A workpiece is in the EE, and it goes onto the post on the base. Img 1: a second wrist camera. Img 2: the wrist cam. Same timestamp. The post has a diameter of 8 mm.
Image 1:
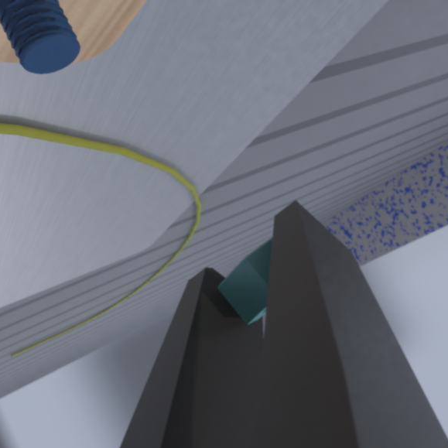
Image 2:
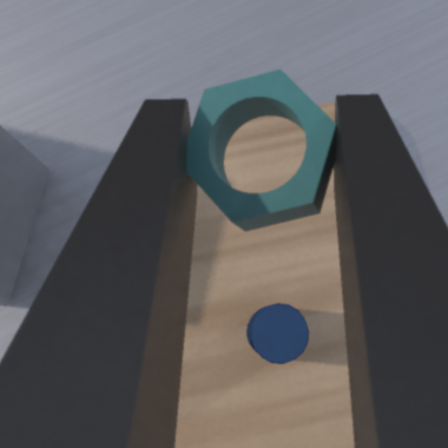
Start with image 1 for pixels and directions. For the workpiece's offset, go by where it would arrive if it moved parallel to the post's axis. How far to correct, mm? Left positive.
11.7 mm
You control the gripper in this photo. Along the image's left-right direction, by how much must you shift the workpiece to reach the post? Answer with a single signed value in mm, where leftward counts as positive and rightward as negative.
+11.7 mm
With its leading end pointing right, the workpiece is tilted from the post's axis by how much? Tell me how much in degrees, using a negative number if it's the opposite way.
-11
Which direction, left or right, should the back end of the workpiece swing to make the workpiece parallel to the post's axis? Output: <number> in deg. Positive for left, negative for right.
+11
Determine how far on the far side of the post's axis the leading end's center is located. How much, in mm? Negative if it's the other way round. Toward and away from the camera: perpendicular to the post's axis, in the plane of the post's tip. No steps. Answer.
+12.6
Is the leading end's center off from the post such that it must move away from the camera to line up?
No
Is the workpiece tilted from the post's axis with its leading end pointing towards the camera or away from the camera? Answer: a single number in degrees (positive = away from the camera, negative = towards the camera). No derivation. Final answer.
+6
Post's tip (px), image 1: [52, 56]
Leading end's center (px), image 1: [255, 257]
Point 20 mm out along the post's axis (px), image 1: [122, 192]
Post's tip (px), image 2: [280, 333]
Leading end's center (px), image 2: [268, 159]
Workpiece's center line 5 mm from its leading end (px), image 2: [260, 148]
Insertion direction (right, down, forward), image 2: [-0.03, 0.27, 0.96]
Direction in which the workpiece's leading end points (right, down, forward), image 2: [0.18, 0.29, 0.94]
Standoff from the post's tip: 34.1 mm
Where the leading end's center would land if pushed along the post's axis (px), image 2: [254, 207]
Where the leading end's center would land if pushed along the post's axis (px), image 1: [150, 62]
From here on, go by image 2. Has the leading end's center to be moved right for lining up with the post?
Yes
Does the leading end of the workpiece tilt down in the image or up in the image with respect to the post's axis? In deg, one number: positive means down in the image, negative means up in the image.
+1
